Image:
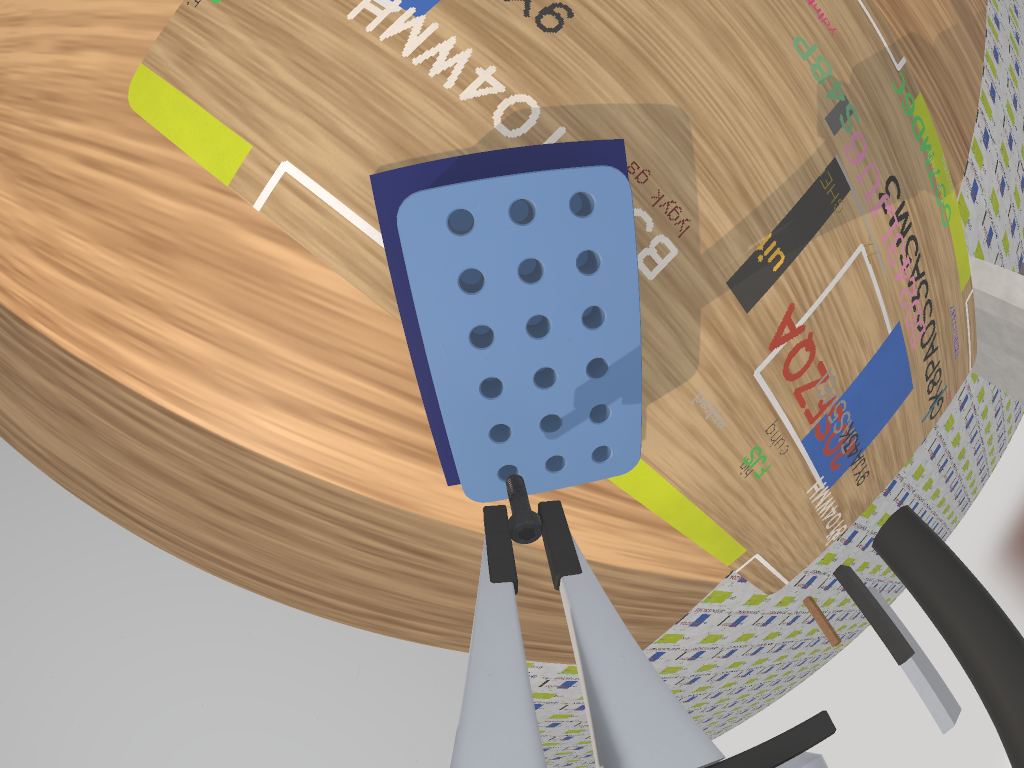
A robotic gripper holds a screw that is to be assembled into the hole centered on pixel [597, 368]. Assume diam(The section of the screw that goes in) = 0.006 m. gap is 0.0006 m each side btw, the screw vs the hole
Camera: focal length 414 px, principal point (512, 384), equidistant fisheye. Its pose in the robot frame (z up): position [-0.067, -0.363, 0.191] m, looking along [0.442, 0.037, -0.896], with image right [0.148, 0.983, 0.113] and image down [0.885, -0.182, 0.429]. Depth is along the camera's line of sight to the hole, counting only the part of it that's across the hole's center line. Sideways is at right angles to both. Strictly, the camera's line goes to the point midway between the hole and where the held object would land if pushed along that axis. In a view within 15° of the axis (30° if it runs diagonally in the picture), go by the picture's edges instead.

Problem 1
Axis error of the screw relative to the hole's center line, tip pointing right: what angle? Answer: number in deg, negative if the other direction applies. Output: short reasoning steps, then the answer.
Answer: Tip at (514, 481)
20 mm back along its center line: (524, 523)
If it were straight, that would be at (522, 524)
The difference has a component of 1.8 px right
At about 3.48 px/mm, that's 1.8 / 3.48 = 0.5 mm
Its tail end leans asin(0.5 / 20) = 1° that way, so its tip points left
=> -1
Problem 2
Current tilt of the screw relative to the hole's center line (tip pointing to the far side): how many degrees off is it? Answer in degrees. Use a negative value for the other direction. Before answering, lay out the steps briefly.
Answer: Tip at (514, 481)
20 mm back along its center line: (524, 523)
If it were straight, that would be at (522, 524)
The difference has a component of 0.1 px to the near side
At about 2.49 px/mm, that's 0.1 / 2.49 = 0.0 mm
Its tail end leans asin(0.0 / 20) = 0° that way
=> 0
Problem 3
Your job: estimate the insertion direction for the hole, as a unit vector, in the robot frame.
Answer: [0.00, 0.00, -1.00]
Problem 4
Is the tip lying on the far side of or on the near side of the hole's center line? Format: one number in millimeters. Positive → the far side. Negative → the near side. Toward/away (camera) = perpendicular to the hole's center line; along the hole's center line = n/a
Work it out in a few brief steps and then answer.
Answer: Tip at (514, 481), hole at (597, 368)
Gap along the axis ≈ 12.2 mm
Pushed straight in, it lands at (510, 459)
Its miss has a component of 51.3 px to the far side
Scale that way ≈ 2.55 px/mm
Offset = 51.3 / 2.55 = 20.1 mm
=> +20.1
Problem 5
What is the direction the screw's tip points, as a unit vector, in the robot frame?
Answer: [0.01, -0.02, -1.00]
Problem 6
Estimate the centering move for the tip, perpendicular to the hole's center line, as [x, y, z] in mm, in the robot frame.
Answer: [-28.1, 32.8, 0.0]
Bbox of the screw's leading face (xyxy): [505, 474, 523, 487]
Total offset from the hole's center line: 43.1 mm
